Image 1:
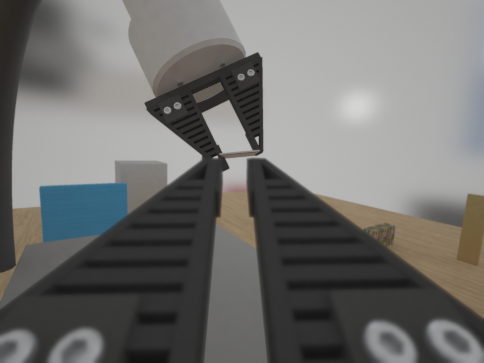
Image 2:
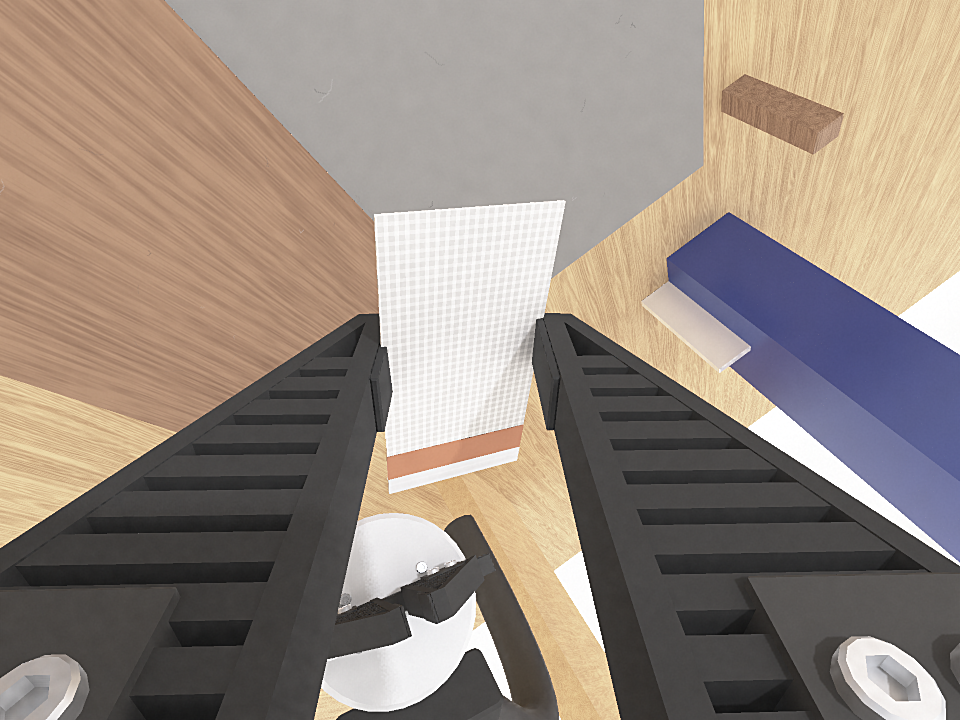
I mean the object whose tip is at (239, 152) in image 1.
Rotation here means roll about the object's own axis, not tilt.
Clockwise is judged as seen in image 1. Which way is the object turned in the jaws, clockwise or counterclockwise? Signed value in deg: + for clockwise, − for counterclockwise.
20
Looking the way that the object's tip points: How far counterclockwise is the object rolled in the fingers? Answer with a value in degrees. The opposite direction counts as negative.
20
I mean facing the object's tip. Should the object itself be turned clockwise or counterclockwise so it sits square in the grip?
Counterclockwise
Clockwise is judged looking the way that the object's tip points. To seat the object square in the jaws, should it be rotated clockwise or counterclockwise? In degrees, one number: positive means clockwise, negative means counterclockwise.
20
